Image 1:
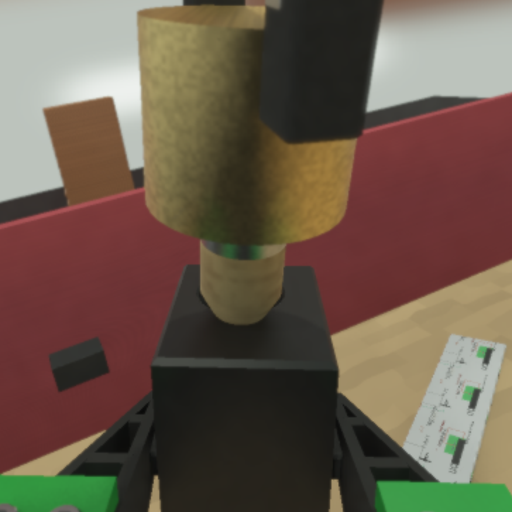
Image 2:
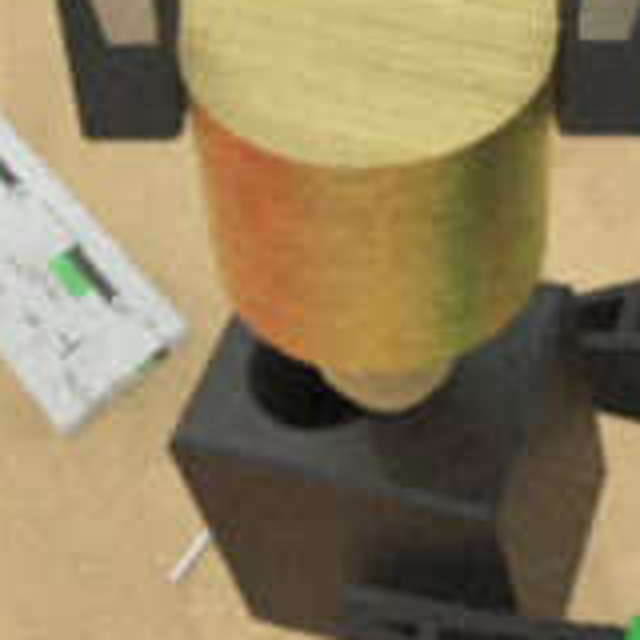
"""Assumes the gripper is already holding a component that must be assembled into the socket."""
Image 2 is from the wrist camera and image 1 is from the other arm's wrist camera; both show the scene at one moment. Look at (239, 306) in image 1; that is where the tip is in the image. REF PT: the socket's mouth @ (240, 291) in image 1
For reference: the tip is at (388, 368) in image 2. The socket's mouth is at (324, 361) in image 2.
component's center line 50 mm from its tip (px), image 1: (254, 22)
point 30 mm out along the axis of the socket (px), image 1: (240, 144)
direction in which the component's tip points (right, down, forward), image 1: [-0.03, 0.90, 0.44]
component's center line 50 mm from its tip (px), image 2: (367, 33)
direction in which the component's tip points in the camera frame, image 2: [0.03, 0.73, 0.68]
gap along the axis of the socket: 0.9 mm
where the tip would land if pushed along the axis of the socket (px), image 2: (390, 373)
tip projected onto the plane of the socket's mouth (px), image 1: (239, 310)
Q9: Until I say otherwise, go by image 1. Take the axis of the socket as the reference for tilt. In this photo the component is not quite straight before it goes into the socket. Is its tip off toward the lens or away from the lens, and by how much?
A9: Away from the lens, 8°
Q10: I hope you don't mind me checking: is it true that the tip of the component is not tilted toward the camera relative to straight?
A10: Yes
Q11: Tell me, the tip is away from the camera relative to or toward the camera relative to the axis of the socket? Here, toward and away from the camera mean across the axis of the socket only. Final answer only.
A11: toward
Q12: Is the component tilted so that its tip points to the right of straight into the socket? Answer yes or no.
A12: no
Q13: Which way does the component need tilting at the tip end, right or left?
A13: Right
